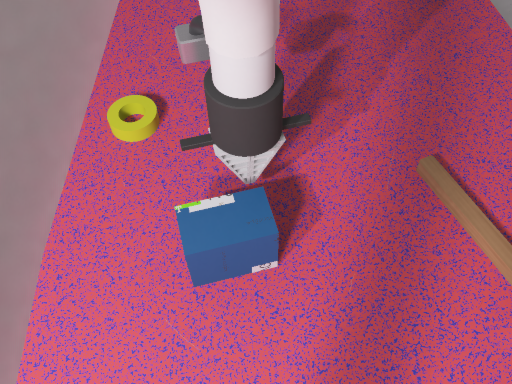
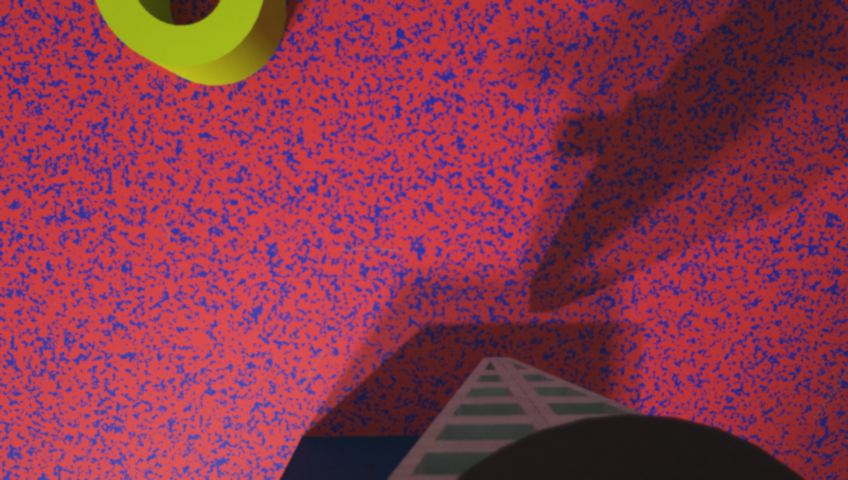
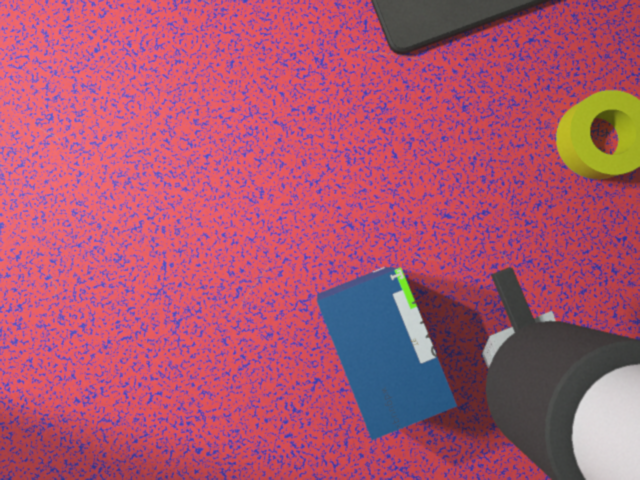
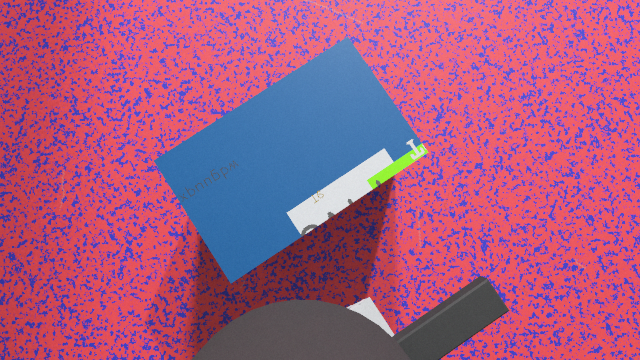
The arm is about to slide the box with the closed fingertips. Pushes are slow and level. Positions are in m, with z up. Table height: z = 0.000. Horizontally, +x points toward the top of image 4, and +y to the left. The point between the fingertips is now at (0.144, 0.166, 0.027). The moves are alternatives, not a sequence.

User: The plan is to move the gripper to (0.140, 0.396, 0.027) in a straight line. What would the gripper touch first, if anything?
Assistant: Nothing

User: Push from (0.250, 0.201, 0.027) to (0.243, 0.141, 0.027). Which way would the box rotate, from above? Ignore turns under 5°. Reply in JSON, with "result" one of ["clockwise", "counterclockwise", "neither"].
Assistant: {"result": "clockwise"}

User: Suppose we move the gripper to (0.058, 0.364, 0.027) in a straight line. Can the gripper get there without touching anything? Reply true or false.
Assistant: true
